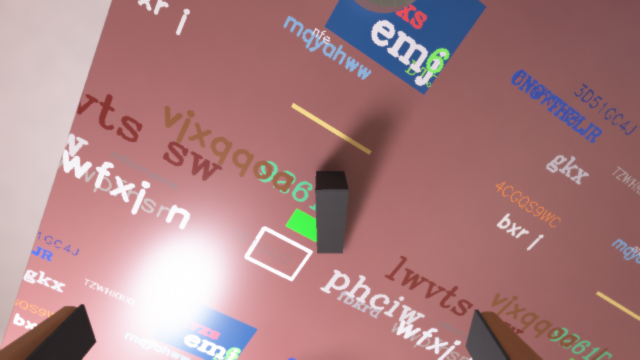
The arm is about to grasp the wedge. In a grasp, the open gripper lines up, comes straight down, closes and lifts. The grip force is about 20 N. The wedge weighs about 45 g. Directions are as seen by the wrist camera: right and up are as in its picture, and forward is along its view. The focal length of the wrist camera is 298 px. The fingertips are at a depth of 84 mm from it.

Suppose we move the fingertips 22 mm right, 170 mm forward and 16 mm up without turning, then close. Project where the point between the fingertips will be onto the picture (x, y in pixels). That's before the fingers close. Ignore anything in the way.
(333, 209)

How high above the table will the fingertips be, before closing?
20 mm

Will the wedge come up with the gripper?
Yes
